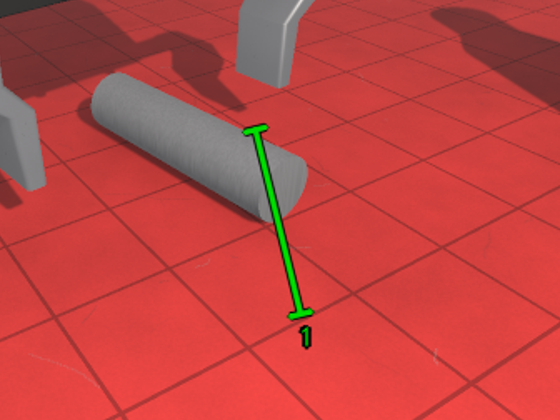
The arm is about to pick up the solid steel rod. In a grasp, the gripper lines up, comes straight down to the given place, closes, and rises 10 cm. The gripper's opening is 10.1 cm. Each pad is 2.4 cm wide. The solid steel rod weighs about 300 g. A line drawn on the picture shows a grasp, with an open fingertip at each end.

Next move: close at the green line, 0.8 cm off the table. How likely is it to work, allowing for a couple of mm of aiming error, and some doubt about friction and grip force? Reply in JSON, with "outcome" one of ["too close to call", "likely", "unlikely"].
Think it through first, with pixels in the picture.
Open fingertips: [300, 314] and [255, 129]
Way in: clear.
The fingers overlap it by 1.6 cm from their tips.
They meet a corner or a slope.
That's too steep for friction to hold.
Answer: {"outcome": "unlikely"}
